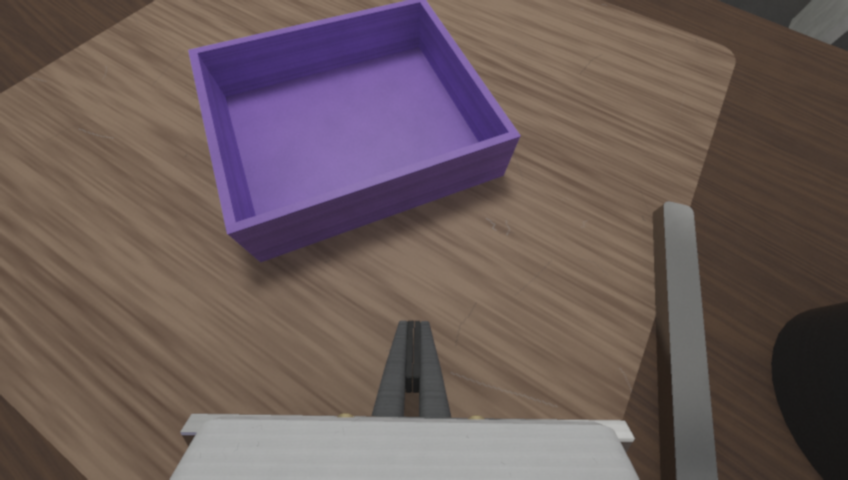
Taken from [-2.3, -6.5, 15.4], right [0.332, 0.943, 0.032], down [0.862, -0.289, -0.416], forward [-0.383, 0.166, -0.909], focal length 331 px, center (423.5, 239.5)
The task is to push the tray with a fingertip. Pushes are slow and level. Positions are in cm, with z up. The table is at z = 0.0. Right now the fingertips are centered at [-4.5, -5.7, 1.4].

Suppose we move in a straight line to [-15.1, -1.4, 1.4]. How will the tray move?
It slides, and turns counterclockwise by about 15° (seen from above).

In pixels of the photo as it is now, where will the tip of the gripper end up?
[426, 120]
